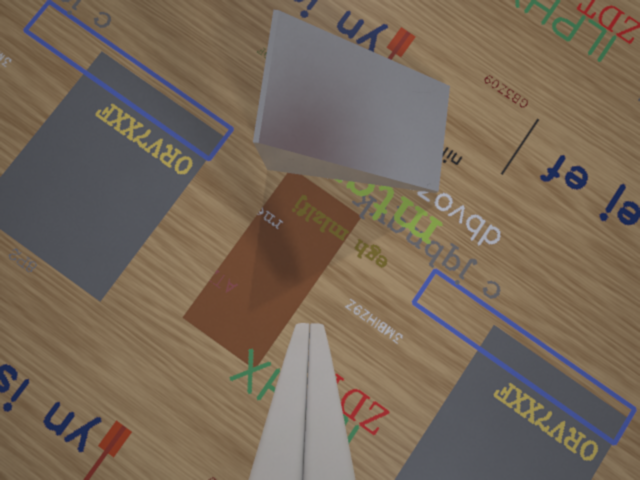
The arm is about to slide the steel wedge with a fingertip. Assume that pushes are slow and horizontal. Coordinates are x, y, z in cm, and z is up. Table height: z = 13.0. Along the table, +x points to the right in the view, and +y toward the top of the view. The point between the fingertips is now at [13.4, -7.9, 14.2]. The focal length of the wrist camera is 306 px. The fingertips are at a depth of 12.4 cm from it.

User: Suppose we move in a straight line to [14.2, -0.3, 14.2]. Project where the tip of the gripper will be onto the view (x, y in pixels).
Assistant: [329, 147]

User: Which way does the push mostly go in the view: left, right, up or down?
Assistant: up

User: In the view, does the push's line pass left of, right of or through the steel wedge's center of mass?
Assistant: Through it

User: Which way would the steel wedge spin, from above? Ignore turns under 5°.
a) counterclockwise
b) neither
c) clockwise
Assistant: b
